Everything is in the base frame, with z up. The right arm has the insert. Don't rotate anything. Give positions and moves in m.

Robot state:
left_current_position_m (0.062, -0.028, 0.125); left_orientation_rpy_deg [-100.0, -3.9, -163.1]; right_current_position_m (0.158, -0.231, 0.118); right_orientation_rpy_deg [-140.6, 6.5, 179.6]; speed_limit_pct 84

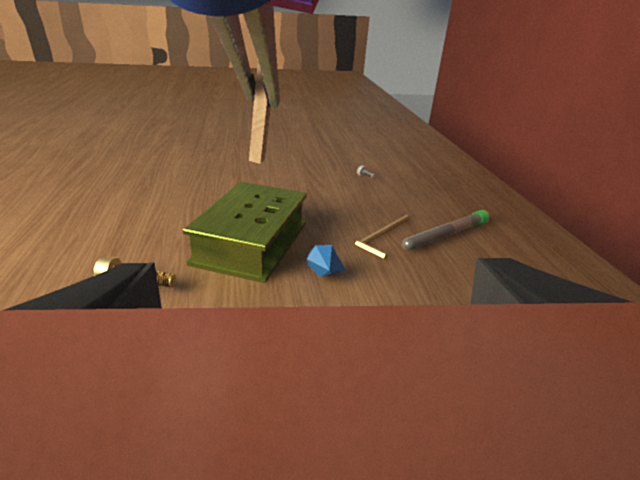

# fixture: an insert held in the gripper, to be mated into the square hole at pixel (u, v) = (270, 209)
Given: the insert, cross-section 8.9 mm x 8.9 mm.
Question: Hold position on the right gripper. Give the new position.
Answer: (0.158, -0.231, 0.118)
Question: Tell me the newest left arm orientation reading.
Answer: [-100.0, -3.9, -163.1]
